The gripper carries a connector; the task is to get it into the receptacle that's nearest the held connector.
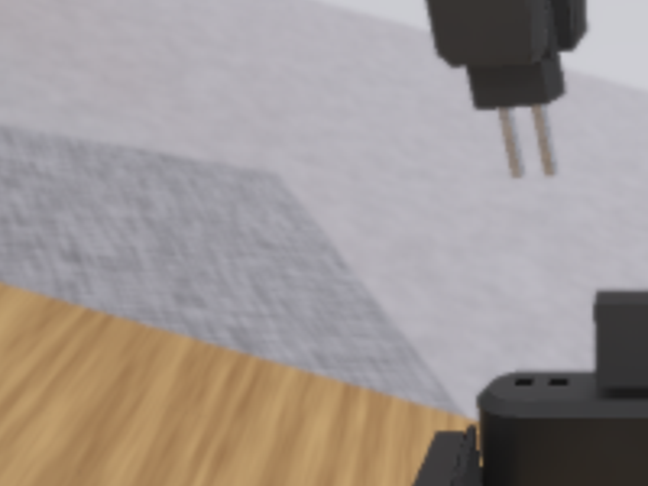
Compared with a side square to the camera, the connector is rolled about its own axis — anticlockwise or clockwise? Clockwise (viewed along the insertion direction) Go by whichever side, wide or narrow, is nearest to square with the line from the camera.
Clockwise
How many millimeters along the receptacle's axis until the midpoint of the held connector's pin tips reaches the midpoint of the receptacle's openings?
29 mm
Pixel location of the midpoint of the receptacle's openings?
[541, 380]
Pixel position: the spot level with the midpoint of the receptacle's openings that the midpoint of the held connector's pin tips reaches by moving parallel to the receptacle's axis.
[543, 369]
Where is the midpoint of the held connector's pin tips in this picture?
[535, 175]
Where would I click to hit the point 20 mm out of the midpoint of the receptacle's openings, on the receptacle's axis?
[535, 247]
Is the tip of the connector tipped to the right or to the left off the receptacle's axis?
Right
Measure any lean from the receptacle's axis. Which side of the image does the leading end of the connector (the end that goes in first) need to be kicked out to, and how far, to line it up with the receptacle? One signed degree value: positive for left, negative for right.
8°
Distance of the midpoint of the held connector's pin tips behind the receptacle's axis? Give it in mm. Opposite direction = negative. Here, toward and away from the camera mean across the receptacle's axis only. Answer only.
4
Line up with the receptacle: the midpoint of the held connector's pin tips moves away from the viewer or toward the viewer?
Toward
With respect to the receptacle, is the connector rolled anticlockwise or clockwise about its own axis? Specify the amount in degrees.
Unclear from this view: probably between 35° clockwise and 3° clockwise. I'd look again from closer, or from another side.
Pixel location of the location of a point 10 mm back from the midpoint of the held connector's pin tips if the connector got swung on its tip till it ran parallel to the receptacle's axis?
[531, 103]
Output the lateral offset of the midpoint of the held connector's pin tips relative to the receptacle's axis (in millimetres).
4
